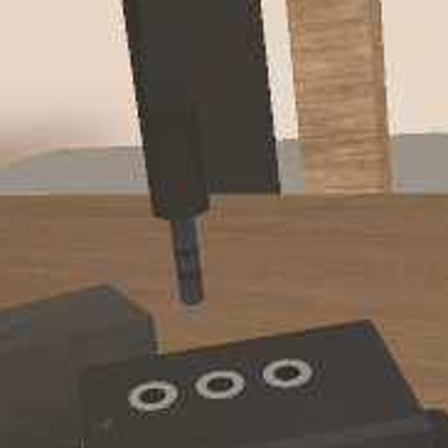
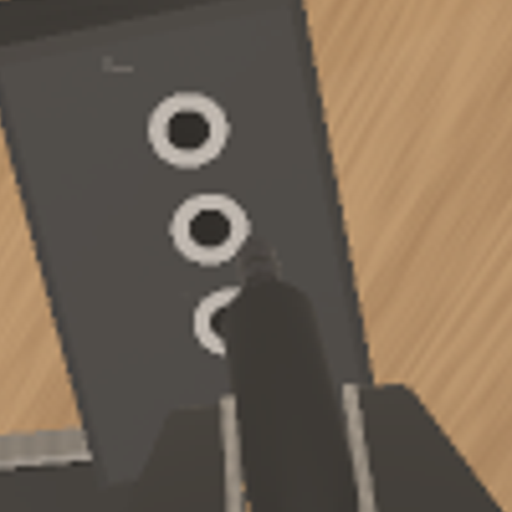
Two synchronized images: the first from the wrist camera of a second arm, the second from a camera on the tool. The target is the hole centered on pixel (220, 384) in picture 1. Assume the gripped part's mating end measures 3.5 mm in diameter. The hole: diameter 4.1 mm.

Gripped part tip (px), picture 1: (192, 301)
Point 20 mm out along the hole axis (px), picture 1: (206, 262)
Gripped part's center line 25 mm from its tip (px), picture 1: (170, 128)
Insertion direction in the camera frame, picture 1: [0.11, 0.80, 0.58]
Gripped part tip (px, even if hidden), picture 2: (255, 253)
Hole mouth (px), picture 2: (210, 228)
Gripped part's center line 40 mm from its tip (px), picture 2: (301, 490)
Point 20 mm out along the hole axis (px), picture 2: (214, 326)
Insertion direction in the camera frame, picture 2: [0.01, -0.49, 0.87]
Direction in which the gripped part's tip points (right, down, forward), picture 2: [-0.04, -0.49, 0.87]
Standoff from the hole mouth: 12.0 mm
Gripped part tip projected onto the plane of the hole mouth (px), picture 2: (250, 198)
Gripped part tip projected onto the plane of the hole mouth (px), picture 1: (201, 371)

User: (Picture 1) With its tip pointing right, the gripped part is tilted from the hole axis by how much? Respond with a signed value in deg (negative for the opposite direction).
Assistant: 0.1

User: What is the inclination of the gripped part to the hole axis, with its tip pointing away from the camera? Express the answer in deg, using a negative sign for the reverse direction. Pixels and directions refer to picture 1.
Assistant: -2.5

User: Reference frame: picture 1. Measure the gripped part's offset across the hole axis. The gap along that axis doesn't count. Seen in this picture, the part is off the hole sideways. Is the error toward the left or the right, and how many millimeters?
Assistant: Toward the left, 2.6 mm

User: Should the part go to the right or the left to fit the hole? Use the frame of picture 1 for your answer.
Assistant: It should go to the right.

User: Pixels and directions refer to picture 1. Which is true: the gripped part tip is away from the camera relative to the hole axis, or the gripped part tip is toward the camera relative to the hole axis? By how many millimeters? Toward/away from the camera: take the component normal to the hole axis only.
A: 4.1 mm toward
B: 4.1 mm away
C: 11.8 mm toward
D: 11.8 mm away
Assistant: B

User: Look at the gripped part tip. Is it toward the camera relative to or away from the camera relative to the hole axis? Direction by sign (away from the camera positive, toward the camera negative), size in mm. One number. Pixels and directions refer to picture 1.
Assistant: 4.1
